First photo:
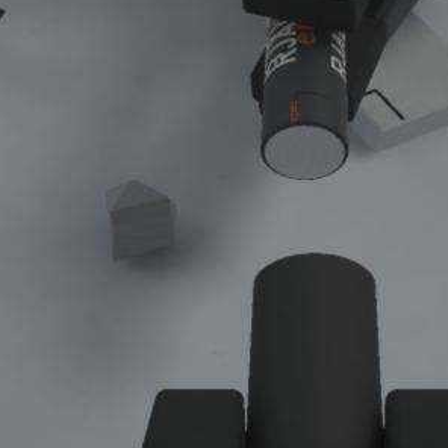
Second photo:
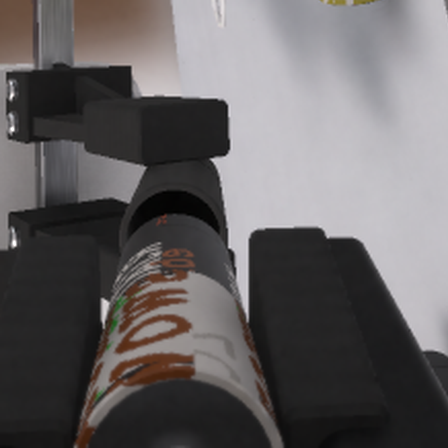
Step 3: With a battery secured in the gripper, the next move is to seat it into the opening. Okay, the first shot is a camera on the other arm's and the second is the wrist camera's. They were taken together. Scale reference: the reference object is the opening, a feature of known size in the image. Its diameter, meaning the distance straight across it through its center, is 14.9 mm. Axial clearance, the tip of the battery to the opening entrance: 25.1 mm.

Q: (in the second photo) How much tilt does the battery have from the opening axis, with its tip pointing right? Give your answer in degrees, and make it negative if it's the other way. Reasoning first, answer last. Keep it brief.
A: Tip at (174, 271)
30 mm back along its center line: (176, 363)
If it were straight, that would be at (164, 364)
The difference has a component of 12.5 px right
At about 11.21 px/mm, that's 12.5 / 11.21 = 1.1 mm
Its back end leans asin(1.1 / 30) = 2° that way, so its tip points left
So: -2
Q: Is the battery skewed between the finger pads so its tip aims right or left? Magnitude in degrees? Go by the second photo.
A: 0 degrees
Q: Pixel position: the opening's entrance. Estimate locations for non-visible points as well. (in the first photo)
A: (314, 284)
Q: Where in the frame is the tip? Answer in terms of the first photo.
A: (304, 153)
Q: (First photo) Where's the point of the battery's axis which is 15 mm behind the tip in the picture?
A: (305, 88)
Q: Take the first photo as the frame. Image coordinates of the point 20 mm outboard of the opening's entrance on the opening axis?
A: (314, 174)
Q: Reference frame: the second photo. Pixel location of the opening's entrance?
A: (173, 238)
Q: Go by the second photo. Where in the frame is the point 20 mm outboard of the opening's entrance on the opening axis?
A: (168, 273)
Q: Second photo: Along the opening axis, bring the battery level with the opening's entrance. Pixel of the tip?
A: (180, 227)
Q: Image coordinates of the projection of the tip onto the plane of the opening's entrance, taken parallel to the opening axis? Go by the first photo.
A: (303, 288)
